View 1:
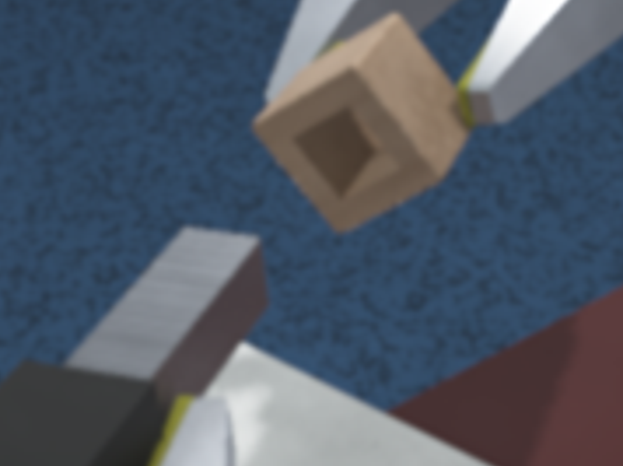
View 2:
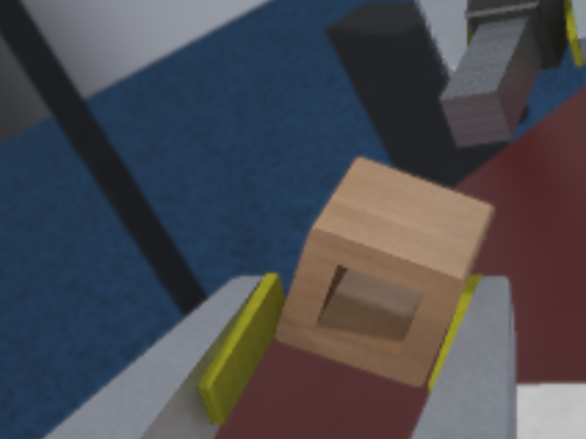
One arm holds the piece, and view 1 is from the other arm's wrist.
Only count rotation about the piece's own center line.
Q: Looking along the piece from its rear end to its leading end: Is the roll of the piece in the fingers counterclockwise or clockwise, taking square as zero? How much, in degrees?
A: 25° clockwise
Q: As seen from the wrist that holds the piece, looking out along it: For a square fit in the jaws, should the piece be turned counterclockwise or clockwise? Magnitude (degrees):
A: 25° counterclockwise
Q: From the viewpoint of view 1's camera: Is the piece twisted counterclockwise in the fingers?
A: Yes
